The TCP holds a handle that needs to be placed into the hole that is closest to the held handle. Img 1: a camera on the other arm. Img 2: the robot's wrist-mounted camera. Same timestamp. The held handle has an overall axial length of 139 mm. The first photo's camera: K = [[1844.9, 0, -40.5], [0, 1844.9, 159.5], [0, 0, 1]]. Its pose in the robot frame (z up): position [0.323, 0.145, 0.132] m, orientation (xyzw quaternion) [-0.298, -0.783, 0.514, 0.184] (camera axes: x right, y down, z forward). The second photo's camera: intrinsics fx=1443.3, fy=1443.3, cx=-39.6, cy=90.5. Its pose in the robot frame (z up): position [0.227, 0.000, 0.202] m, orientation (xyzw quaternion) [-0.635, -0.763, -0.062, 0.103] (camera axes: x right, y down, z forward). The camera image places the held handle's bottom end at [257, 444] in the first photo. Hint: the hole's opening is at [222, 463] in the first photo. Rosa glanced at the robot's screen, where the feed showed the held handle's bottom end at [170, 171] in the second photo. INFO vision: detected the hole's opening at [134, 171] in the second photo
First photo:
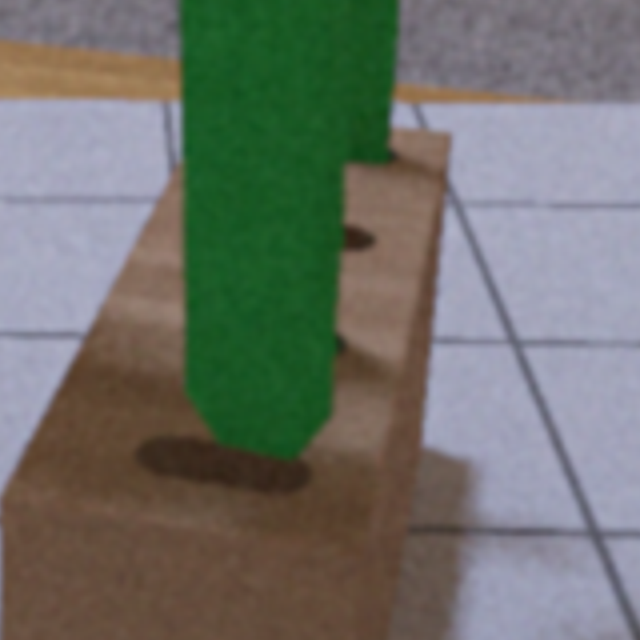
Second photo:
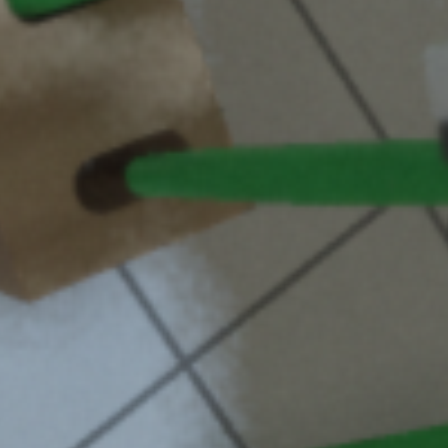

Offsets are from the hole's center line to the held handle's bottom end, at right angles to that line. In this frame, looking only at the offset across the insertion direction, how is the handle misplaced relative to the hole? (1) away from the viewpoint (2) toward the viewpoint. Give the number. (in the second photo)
1
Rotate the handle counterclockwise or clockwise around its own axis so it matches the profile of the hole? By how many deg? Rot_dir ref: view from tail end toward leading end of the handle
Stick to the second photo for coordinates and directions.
14° counterclockwise
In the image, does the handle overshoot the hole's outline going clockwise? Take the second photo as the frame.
Yes.
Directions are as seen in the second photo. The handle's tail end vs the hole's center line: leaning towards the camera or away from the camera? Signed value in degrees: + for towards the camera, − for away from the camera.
4
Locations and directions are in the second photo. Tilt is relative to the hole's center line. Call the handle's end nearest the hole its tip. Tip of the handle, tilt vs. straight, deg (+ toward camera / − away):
-4°
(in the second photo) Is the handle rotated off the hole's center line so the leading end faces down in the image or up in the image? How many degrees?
1° down
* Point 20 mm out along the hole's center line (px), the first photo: [232, 254]
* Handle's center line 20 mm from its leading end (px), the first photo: [257, 224]
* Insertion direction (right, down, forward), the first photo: [0.02, 0.91, 0.40]
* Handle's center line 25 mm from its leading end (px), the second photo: [251, 171]
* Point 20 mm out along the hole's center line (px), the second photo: [202, 175]
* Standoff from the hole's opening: 3 mm
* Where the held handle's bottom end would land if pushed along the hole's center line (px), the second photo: [160, 171]
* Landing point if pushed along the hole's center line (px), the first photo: [256, 476]
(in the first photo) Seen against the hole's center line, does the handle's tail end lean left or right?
Left
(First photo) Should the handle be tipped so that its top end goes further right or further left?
right
